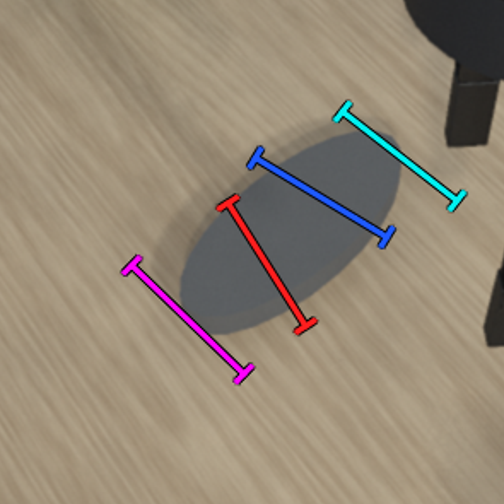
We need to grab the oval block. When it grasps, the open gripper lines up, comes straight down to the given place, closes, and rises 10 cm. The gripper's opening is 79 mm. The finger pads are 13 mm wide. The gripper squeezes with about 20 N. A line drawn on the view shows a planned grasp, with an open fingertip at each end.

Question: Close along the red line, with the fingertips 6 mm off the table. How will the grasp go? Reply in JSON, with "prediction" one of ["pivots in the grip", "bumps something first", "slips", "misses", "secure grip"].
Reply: {"prediction": "secure grip"}
